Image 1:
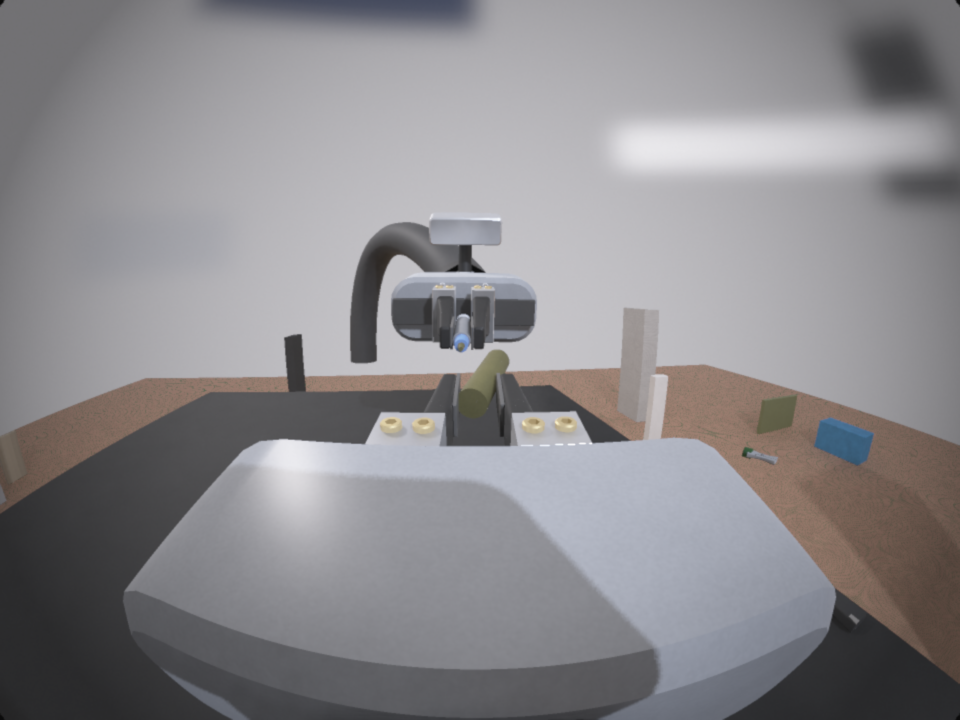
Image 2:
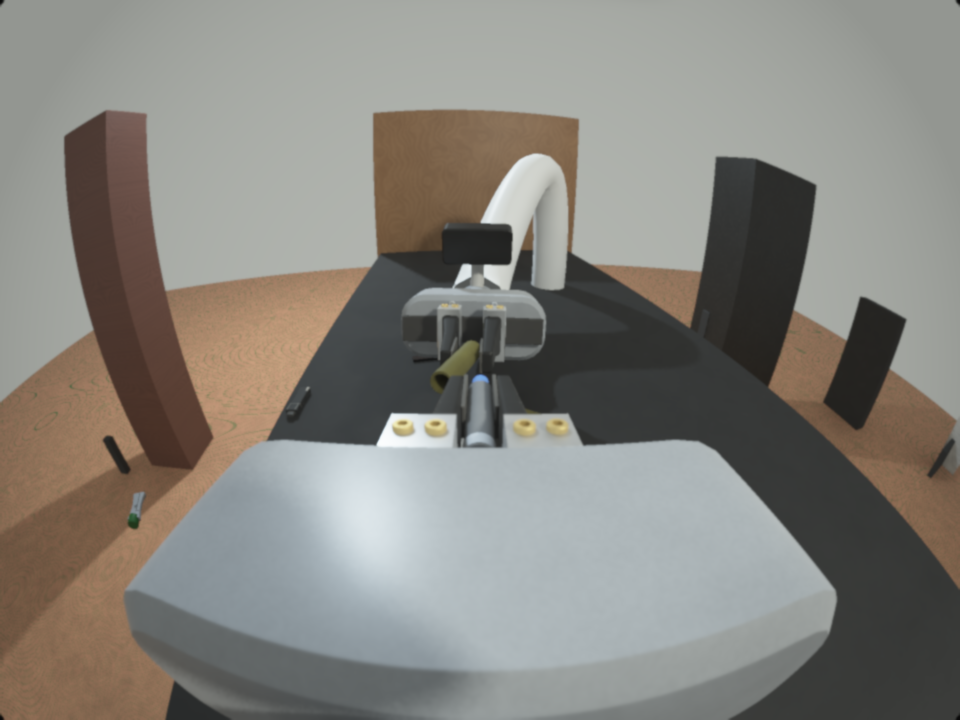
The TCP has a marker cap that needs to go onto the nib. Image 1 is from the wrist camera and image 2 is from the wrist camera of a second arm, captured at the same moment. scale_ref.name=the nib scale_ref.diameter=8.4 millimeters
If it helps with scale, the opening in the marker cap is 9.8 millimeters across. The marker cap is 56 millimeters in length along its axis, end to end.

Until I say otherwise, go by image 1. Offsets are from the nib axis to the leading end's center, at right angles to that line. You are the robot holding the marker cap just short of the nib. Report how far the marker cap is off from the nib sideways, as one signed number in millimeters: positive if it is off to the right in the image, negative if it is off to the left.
+19 mm
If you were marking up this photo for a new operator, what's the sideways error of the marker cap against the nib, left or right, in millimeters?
Right, 19 mm
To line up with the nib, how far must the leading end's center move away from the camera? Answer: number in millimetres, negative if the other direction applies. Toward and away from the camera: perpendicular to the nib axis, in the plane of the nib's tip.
-6
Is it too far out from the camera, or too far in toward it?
Too far out from the camera, 6 mm.
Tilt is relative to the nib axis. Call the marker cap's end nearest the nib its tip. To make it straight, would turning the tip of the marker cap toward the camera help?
Yes
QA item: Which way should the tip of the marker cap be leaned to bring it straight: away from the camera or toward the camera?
The tip should be leaned 2° toward the camera.
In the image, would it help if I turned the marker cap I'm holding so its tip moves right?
No
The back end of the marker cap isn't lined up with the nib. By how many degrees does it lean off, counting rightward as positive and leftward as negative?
-14°
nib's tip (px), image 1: [460, 349]
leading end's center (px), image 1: [497, 360]
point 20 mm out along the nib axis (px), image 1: [459, 361]
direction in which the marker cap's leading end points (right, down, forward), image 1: [0.22, -0.29, 0.93]
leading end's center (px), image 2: [441, 382]
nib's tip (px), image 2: [480, 377]
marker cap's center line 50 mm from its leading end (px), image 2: [469, 353]
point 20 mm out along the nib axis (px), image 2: [480, 363]
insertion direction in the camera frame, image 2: [-0.01, 0.32, -0.95]
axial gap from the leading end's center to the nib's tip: 4 mm
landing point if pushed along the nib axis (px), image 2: [440, 386]
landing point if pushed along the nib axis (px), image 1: [497, 358]
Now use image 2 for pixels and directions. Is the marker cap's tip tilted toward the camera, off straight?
No.
